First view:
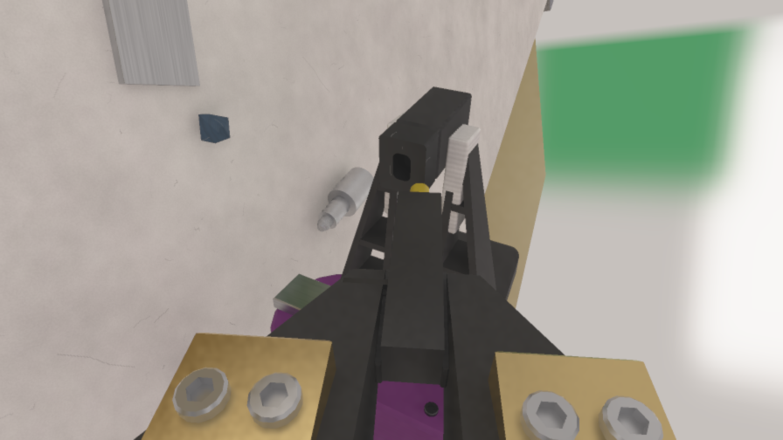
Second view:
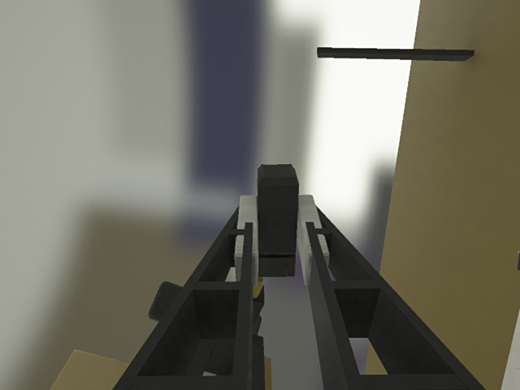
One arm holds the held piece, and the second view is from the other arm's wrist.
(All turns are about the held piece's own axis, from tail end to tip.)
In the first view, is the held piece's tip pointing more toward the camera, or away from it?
away
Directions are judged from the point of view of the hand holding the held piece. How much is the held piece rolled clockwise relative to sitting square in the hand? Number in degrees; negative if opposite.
0
